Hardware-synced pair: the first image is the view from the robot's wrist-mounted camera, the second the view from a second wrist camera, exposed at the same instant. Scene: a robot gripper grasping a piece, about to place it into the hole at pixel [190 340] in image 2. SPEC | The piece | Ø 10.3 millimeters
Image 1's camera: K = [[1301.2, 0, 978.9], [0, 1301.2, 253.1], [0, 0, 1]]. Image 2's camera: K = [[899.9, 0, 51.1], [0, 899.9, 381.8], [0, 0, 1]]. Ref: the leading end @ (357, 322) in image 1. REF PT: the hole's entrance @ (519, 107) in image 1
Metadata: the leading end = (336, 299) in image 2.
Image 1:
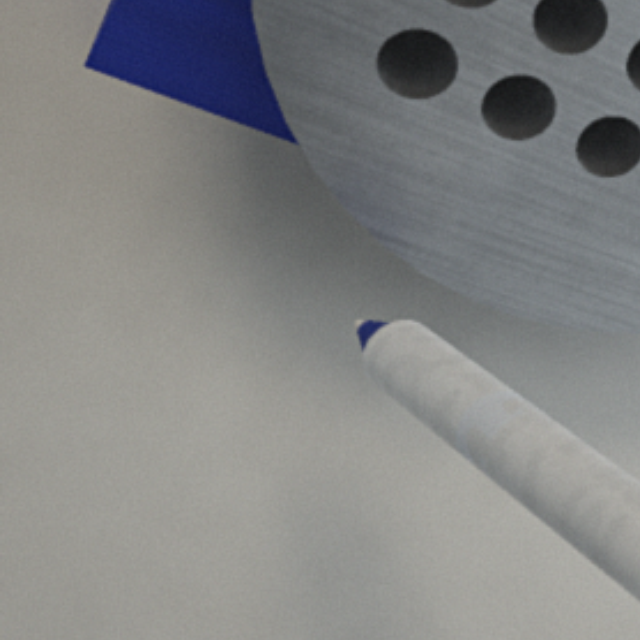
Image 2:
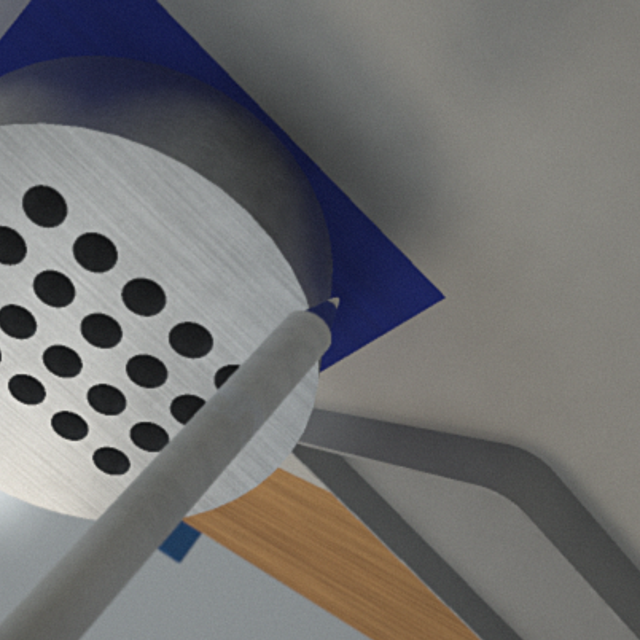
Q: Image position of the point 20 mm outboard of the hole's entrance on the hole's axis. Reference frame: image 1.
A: (545, 167)

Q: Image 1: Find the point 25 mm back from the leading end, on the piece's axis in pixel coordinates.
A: (439, 385)

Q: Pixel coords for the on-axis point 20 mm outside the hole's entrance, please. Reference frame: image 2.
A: (173, 392)

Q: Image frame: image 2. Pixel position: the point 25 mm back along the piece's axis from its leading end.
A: (277, 365)

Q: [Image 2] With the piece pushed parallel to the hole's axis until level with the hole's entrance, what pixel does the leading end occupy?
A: (339, 276)

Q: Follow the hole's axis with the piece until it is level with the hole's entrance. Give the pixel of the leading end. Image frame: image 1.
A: (352, 290)

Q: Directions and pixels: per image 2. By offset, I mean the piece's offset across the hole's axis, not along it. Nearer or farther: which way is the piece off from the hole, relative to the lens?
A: Nearer

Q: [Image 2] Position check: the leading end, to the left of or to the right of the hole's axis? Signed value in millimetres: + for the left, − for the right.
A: -29

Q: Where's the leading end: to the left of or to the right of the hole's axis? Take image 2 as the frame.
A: right

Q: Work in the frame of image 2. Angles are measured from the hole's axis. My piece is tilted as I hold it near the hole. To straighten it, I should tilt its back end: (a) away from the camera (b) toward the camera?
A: b

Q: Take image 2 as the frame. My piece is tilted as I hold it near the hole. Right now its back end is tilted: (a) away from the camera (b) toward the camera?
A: a

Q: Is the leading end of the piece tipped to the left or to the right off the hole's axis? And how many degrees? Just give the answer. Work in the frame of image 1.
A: 21.1° left

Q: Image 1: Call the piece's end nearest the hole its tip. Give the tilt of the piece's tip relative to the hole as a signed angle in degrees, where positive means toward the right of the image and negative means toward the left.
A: -21.1°
